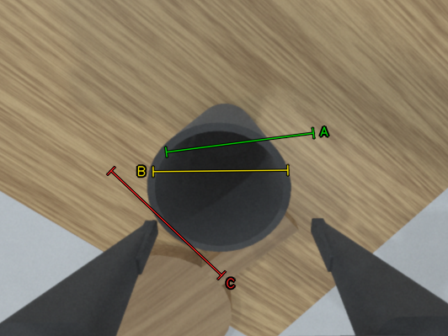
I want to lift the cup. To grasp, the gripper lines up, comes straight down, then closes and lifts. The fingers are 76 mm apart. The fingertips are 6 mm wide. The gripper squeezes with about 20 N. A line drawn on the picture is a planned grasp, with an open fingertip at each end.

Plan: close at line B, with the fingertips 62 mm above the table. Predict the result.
It's held firmly, and lifts cleanly.
